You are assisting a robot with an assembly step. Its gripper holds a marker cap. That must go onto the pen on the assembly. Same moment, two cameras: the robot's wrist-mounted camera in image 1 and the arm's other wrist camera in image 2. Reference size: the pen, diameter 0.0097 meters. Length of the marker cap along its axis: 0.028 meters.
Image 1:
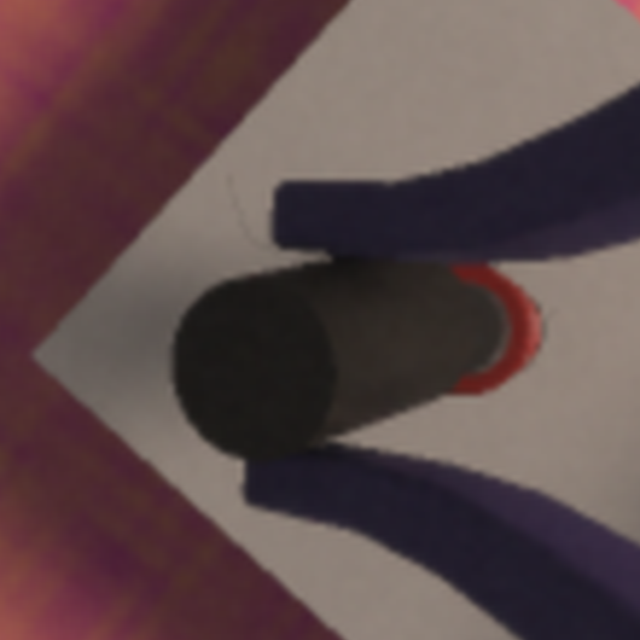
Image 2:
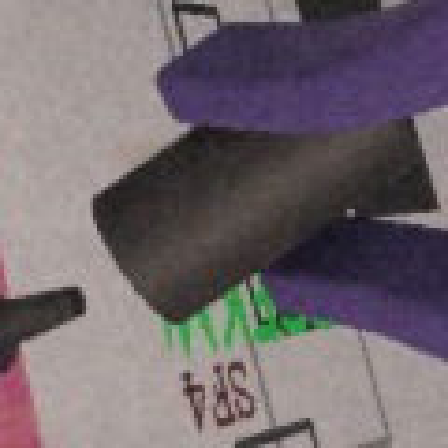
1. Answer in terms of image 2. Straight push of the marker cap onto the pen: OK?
No. Swing the marker cap's rear end 16 degrees toward the bottom of the picture and 15 degrees toward the viewer, pivoting on its leading end. Move the marker cap 1.8 mm toward the bottom of the picture and 3.8 mm toward the viewer. Then guide it straight on.
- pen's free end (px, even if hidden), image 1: [451, 329]
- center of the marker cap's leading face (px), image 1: [402, 325]
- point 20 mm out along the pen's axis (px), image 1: [439, 329]
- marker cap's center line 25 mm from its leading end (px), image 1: [271, 364]
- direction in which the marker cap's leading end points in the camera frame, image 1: [0.36, -0.06, 0.93]
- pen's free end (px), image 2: [77, 300]
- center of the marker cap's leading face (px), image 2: [136, 261]
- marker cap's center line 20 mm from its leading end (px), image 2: [310, 142]
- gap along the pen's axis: 4.9 mm
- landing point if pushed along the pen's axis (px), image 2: [91, 276]
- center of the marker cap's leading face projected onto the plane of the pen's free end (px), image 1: [406, 325]
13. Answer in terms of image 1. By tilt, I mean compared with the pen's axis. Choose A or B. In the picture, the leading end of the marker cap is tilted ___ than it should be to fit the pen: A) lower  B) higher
B
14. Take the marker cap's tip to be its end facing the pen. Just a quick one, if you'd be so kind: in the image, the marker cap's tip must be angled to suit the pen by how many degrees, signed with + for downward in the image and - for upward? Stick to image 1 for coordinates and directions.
+7°
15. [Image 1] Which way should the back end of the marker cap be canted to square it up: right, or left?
It should be canted right.
